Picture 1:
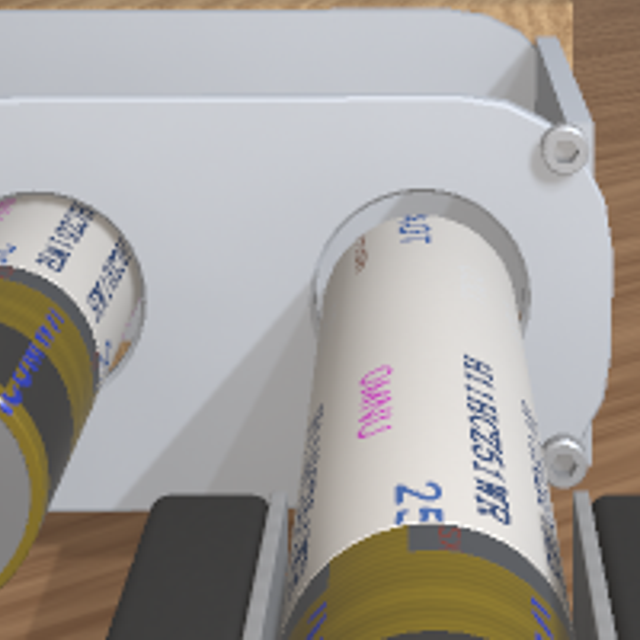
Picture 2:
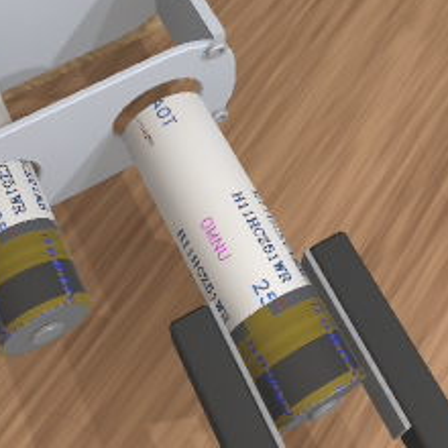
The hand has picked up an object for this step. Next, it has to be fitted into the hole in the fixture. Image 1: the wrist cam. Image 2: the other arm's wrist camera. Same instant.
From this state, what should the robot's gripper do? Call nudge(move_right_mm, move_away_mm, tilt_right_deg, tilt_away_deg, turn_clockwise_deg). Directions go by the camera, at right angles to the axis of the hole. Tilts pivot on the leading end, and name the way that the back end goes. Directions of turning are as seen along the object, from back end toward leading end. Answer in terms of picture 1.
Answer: nudge(0.2, 0.0, 0, 0, 0)
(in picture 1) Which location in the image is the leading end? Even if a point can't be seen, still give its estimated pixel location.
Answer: (419, 309)
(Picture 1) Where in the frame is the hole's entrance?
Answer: (420, 299)
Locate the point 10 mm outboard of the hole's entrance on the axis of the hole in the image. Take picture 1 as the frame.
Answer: (421, 346)
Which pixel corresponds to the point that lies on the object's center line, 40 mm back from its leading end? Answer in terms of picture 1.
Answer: (424, 568)
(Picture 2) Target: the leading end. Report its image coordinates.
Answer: (161, 118)
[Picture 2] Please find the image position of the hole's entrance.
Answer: (158, 110)
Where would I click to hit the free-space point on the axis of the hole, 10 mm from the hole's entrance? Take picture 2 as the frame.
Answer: (177, 144)
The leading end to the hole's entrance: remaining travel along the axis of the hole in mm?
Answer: 2 mm
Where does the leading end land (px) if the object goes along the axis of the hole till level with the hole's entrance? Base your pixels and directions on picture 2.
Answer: (157, 110)
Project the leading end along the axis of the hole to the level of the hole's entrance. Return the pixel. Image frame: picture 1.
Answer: (418, 299)
